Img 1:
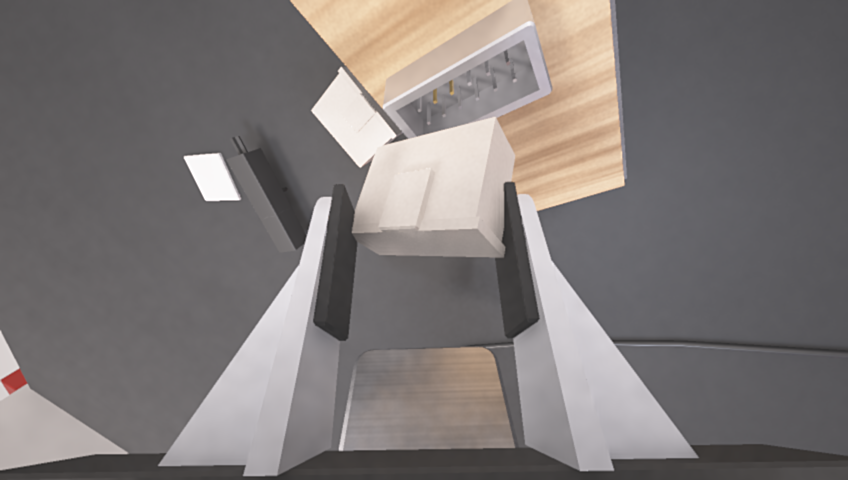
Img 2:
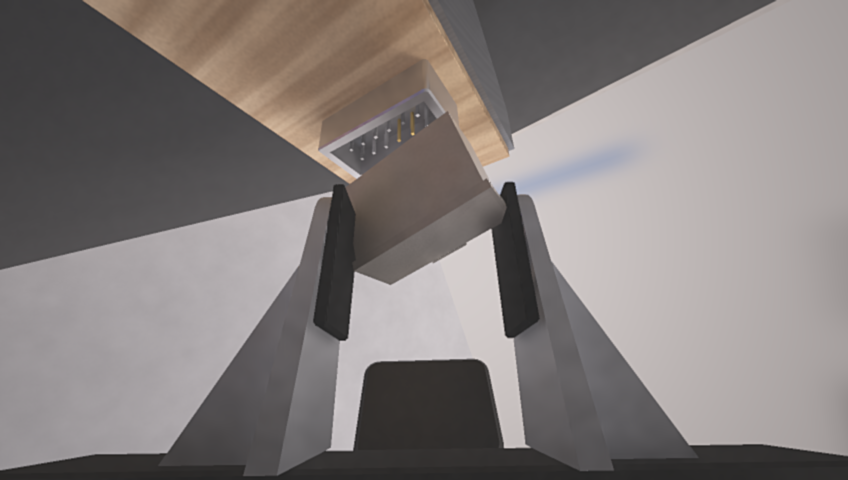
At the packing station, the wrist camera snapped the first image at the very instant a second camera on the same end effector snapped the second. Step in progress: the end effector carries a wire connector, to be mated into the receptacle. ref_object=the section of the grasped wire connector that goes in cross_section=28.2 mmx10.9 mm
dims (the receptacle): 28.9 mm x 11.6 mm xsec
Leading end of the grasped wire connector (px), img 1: (442, 150)
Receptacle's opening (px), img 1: (465, 100)
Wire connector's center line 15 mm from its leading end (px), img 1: (426, 211)
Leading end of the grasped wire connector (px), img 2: (406, 165)
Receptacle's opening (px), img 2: (387, 143)
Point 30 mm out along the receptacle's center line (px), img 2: (384, 252)
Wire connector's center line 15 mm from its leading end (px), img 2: (423, 215)
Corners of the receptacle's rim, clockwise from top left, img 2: (329, 152), (423, 101), (448, 134), (360, 175)
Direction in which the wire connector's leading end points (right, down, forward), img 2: [-0.26, -0.81, 0.53]
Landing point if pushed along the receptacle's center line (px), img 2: (406, 130)
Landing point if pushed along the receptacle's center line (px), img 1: (441, 116)

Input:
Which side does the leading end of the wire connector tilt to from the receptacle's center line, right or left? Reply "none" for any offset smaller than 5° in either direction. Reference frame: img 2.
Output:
Left

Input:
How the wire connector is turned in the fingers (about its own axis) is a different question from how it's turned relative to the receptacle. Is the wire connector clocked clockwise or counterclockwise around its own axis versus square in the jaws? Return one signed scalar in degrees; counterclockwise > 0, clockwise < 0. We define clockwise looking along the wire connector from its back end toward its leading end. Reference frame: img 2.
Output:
32.7

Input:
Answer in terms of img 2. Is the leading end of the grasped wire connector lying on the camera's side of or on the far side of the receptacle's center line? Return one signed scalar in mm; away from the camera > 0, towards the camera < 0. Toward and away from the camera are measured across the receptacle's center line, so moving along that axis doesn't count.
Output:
-4.7

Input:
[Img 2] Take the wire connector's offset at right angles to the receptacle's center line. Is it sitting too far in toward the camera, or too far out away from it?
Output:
Too far in toward the camera

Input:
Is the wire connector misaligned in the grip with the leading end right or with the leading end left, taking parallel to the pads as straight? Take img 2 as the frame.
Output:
Left

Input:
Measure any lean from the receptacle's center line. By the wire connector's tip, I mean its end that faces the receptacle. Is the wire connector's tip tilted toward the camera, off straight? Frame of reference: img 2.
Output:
No.

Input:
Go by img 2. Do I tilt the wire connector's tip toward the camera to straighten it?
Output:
Yes.

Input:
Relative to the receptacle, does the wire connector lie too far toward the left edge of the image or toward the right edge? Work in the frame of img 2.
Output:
It lies too far toward the right edge.

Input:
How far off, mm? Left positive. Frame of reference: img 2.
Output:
-4.6 mm

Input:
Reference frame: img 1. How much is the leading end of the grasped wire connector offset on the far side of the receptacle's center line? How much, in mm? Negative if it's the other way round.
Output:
3.6

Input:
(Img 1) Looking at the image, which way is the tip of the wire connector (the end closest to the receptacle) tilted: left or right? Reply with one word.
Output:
right

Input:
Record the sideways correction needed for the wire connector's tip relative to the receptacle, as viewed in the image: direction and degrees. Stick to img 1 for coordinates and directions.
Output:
Left, 13.9°
